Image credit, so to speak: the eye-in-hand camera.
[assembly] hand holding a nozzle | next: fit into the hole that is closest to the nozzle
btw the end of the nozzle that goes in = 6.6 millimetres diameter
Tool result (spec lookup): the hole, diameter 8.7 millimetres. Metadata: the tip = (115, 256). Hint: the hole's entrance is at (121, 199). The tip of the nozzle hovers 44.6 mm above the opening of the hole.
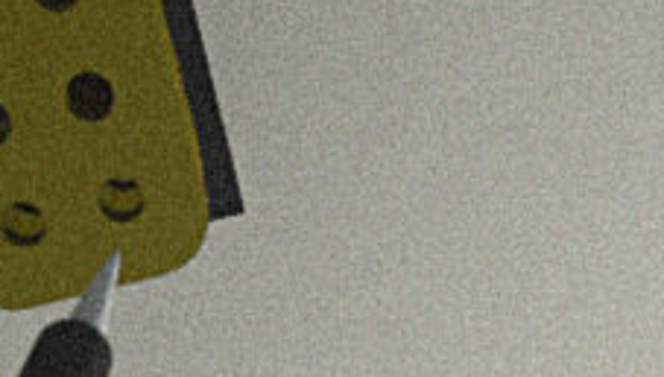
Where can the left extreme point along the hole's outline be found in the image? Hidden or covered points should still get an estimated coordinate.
(97, 197)
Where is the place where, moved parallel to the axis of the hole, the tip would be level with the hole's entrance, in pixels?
(119, 175)
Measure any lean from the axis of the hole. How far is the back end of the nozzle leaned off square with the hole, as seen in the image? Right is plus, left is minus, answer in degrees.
-7°
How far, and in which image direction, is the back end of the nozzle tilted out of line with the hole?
7° to the left
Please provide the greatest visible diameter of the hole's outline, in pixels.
48 px
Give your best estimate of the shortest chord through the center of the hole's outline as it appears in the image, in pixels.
46 px
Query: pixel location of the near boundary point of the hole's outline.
(122, 176)
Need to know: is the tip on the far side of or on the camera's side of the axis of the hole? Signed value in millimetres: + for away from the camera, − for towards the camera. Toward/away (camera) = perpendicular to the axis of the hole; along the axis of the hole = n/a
-4.5
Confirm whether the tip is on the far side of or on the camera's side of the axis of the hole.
camera's side
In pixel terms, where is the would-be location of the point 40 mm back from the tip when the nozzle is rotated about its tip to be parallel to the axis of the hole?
(111, 361)
